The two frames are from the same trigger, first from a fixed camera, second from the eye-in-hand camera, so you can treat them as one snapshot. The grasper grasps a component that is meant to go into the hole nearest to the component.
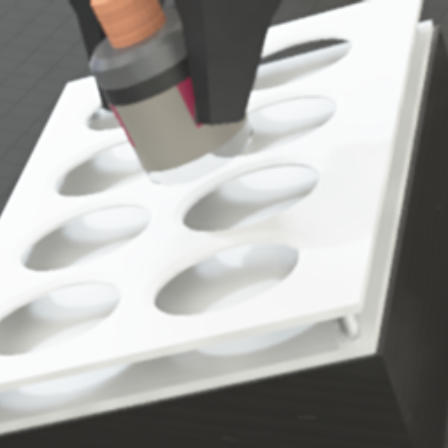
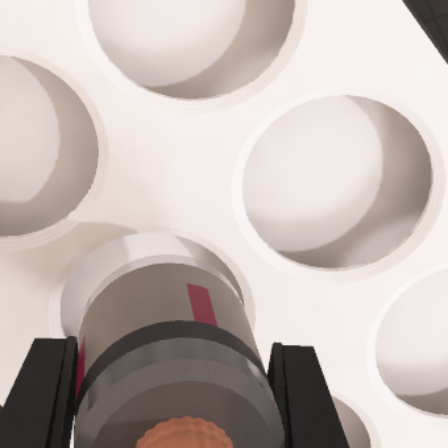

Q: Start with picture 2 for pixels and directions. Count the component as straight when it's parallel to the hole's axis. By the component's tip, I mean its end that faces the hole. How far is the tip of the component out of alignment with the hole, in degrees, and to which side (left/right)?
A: 5 degrees, left
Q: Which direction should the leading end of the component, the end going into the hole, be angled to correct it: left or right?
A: right
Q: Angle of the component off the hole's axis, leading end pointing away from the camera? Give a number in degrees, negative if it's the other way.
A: 5
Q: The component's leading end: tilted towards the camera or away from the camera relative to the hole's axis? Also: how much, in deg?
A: away, 5 deg
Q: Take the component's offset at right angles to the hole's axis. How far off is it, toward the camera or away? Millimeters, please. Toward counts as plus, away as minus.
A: +8 mm
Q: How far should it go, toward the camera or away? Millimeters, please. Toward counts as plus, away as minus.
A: -8 mm
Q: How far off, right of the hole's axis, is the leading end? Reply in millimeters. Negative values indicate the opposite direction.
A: 2
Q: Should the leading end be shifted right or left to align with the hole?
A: left
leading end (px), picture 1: [204, 159]
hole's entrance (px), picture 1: [248, 192]
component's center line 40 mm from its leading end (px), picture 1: [133, 20]
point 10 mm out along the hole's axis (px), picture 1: [236, 157]
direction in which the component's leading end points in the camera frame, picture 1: [0.48, 0.81, 0.35]
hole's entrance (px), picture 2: [152, 319]
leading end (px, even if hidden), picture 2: [162, 325]
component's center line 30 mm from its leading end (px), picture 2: [177, 433]
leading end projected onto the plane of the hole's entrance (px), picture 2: [164, 284]
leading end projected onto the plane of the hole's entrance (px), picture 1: [220, 206]
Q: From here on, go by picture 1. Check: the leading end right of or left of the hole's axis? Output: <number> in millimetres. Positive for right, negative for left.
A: -8
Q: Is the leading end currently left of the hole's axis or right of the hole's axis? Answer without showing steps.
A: left
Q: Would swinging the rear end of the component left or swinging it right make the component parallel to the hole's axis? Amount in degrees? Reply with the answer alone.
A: right, 7 deg
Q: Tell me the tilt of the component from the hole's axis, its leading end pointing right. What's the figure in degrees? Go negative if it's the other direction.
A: 7
